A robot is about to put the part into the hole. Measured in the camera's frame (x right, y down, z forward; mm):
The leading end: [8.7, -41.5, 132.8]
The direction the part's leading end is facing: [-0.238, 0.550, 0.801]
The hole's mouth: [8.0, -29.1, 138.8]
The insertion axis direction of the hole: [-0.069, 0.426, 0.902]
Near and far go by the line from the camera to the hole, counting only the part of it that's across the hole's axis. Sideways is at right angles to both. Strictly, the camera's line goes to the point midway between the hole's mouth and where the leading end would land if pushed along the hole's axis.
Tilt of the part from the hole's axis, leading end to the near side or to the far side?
Near side
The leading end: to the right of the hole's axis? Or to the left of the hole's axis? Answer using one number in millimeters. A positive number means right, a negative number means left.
-1.5
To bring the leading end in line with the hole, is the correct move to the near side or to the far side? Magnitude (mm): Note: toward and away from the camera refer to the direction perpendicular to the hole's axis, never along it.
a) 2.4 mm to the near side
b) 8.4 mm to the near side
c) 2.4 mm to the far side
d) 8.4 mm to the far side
b
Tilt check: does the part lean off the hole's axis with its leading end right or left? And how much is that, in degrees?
Left, 8°
